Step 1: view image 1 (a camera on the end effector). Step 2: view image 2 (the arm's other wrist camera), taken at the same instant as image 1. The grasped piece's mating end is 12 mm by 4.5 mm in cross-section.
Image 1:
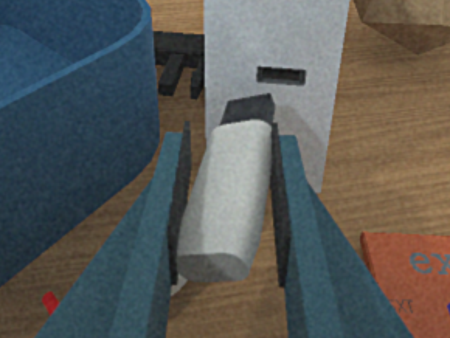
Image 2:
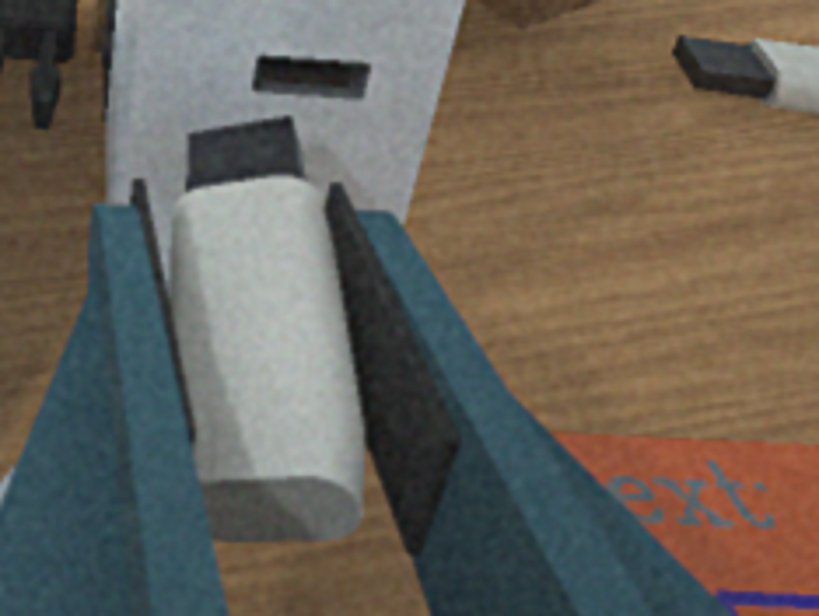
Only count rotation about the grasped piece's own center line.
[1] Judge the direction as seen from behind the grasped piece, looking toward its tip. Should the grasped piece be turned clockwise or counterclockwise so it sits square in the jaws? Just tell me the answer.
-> Clockwise

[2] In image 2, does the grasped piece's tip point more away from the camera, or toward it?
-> Away

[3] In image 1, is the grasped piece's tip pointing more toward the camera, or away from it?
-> Away

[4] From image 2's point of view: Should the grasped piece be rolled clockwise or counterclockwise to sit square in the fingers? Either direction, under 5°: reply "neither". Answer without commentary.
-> Clockwise
